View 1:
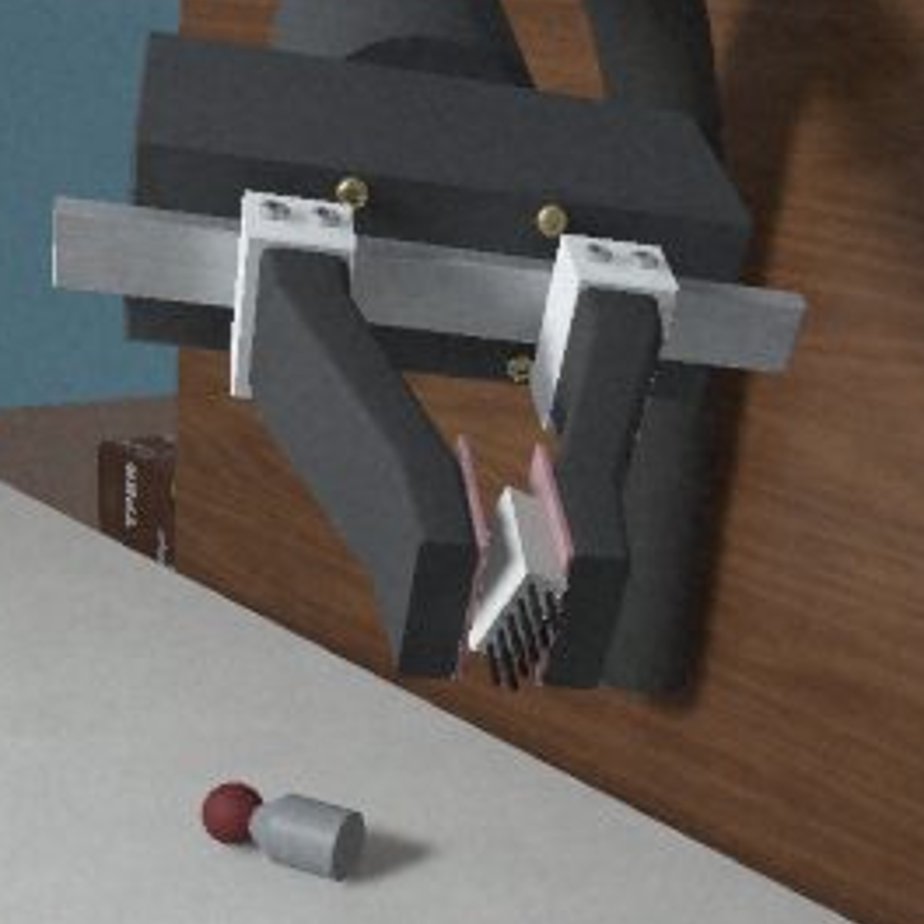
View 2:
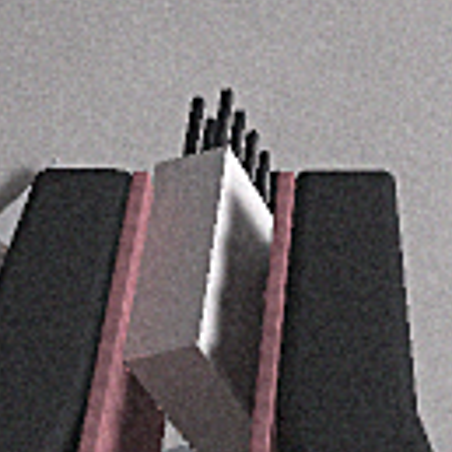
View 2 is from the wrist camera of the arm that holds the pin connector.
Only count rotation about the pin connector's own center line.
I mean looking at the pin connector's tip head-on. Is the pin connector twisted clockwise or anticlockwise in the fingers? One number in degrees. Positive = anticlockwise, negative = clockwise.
-19
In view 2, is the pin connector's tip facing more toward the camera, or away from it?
Away
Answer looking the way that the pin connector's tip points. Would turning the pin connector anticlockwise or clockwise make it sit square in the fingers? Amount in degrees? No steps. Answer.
Clockwise, 19°
